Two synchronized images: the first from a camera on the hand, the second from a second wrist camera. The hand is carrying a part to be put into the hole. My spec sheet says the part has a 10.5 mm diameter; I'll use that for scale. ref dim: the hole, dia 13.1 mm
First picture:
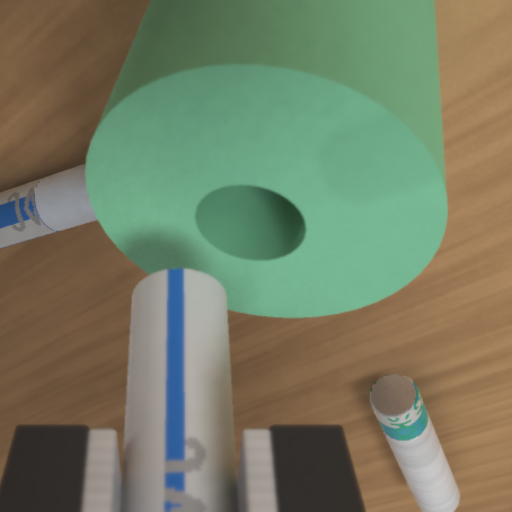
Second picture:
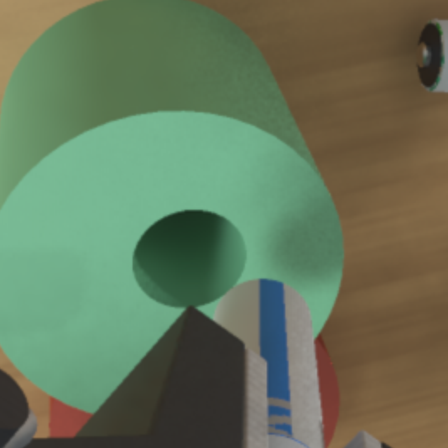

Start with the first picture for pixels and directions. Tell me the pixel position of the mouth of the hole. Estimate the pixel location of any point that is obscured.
[249, 224]
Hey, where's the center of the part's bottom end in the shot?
[179, 296]
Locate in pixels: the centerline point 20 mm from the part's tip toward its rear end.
[179, 472]
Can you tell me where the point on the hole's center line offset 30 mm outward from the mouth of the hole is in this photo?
[204, 474]
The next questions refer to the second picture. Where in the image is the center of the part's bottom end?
[262, 321]
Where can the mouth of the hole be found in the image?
[189, 259]
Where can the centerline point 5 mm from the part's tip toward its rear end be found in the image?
[262, 346]
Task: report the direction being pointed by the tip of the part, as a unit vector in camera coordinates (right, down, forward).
[0.00, -0.26, 0.97]
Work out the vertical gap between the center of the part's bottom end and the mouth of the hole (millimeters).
10 mm
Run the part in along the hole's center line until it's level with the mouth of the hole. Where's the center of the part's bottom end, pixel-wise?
[247, 269]
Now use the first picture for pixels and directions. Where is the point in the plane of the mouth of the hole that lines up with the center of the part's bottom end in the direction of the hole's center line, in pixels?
[195, 230]
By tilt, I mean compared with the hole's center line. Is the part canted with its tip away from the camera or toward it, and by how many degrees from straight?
Tip away from the camera, 2.5°
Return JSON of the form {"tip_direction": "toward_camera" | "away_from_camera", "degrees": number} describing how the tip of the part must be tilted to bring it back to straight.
{"tip_direction": "toward_camera", "degrees": 2.5}
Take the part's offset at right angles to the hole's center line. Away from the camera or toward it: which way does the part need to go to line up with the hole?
toward
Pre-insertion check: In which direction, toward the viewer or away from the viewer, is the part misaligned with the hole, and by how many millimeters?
Away from the viewer, 3 mm
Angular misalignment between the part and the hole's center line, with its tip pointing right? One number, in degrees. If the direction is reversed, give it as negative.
-11.4
